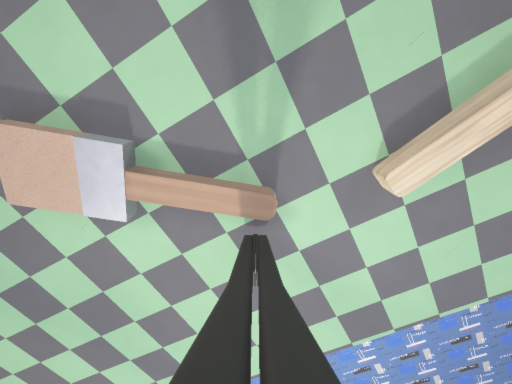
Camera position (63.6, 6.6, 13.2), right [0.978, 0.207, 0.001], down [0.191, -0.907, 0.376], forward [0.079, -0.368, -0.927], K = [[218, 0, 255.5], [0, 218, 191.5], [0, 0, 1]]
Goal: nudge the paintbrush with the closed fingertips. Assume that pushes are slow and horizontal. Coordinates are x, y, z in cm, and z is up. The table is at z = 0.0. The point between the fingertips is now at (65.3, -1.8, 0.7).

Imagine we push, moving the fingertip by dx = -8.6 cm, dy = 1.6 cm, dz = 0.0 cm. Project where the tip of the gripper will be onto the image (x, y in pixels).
(124, 195)

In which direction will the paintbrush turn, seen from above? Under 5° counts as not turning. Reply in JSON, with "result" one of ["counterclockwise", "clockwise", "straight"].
{"result": "straight"}

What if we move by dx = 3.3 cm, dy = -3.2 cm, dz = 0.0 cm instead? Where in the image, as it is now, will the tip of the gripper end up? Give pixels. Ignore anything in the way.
(289, 282)

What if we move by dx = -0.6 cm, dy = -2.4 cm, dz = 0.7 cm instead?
(239, 272)
